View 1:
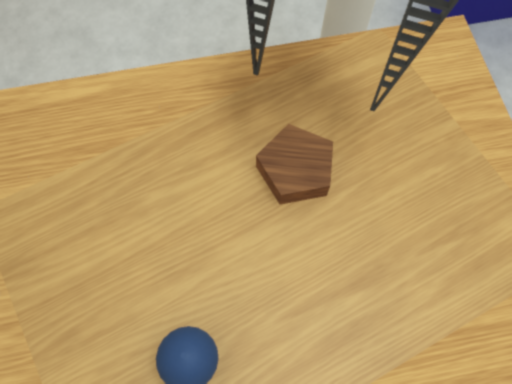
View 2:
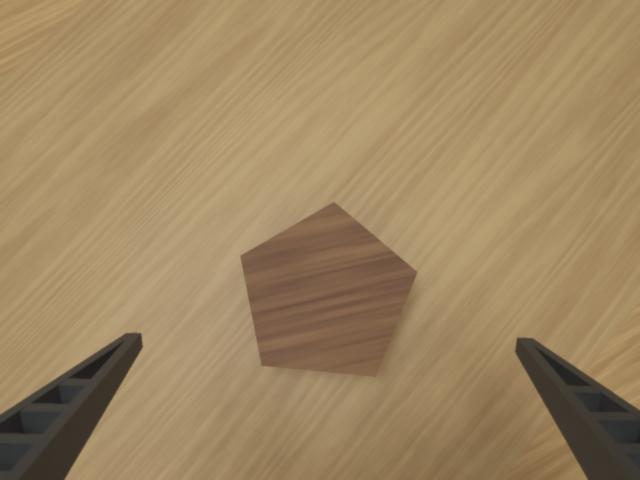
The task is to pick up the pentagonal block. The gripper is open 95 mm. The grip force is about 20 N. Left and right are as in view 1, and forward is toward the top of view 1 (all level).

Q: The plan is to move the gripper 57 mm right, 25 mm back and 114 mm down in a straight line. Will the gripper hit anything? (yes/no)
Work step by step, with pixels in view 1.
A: Path of the gripper's tip: [313, 91] to [358, 178]
Height above the table: 108 mm to -6 mm
After 94 mm, a finger hits the pentagonal block at [300, 141].
Answer: yes
